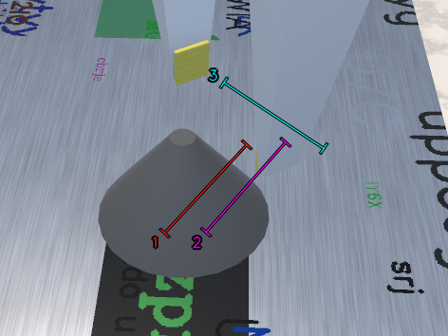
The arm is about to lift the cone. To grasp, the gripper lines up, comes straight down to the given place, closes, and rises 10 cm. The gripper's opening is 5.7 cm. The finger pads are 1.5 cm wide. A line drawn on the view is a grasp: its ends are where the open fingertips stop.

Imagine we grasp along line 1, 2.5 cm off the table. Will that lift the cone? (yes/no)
no
